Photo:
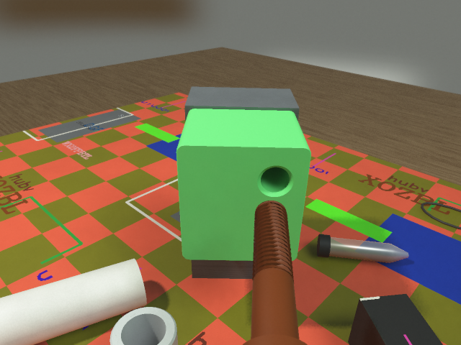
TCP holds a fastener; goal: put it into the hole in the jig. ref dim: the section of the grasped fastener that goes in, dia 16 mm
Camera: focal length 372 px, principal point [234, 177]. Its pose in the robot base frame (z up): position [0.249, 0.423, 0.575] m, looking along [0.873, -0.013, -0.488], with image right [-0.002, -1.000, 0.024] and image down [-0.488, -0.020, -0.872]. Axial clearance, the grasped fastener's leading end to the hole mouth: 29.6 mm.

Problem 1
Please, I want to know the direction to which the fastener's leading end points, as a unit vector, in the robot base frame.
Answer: [1.00, -0.07, 0.00]
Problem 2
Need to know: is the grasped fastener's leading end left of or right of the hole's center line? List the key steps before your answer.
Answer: Leading end at [270, 213], hole at [275, 181]
Gap along the axis ≈ 29.6 mm
Pushed straight in, it lands at [266, 182]
Its miss has a component of 9.4 px left
Scale that way ≈ 1.8 px/mm
Offset = 9.4 / 1.8 = 5.2 mm
Answer: Left
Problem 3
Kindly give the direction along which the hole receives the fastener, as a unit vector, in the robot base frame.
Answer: [1.00, 0.00, 0.00]
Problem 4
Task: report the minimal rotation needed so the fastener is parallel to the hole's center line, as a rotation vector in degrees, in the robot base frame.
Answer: [0, 0, 4]
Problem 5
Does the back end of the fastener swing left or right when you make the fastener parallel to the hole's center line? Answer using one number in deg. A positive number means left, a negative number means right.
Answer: -4
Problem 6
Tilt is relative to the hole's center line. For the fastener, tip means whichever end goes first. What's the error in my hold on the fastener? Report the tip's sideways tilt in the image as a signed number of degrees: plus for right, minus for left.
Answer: 4°
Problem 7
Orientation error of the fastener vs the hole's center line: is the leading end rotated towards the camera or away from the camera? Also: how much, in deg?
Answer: Away, 1°
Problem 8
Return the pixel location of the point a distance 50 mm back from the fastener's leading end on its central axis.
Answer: [273, 289]
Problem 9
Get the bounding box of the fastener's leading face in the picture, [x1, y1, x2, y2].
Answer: [256, 200, 285, 225]
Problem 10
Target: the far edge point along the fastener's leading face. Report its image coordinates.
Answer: [272, 224]
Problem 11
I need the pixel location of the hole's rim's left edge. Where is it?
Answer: [261, 184]
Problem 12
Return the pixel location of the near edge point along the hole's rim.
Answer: [273, 169]
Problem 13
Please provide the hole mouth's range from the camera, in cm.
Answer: 20.8 cm
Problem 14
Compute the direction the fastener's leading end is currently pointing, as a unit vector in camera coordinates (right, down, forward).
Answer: [0.07, -0.49, 0.87]
